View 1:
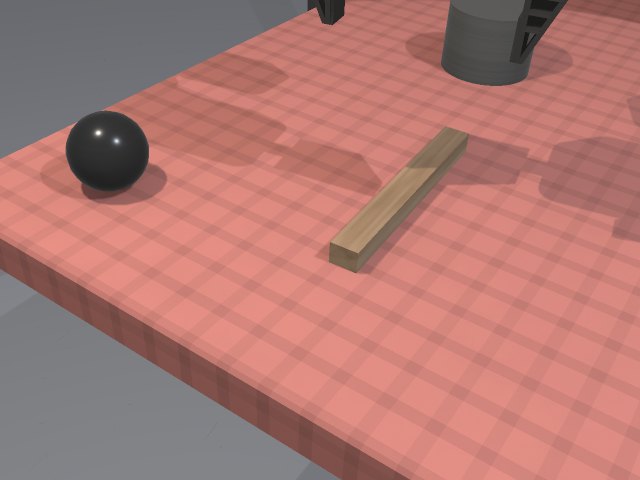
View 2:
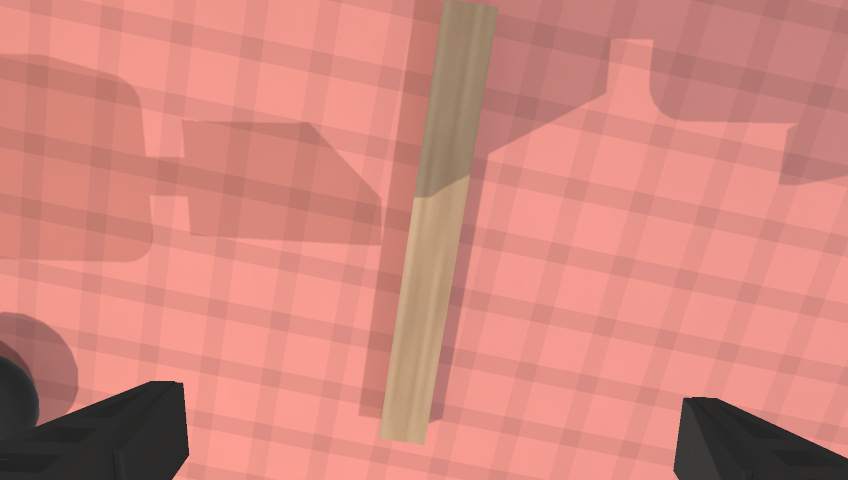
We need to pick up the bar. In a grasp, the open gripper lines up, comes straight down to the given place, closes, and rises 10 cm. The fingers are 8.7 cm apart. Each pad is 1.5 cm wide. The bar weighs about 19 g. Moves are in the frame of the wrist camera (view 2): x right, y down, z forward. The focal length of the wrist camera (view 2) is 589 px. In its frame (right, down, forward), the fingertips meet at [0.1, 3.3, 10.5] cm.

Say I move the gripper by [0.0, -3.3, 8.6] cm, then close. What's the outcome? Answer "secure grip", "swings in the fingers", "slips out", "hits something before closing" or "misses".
secure grip
